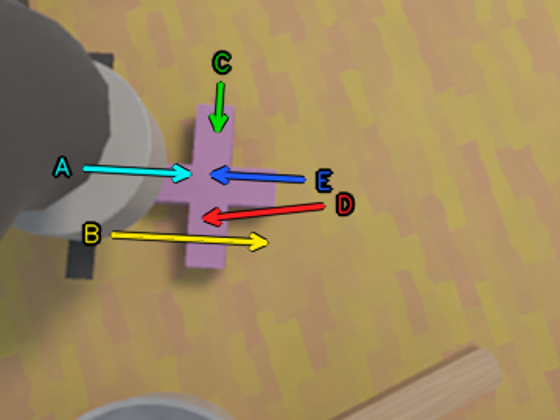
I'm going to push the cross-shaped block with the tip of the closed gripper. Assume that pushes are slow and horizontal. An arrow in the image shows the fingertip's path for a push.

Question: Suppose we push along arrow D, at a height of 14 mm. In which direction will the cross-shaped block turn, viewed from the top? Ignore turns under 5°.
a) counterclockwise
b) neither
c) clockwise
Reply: c
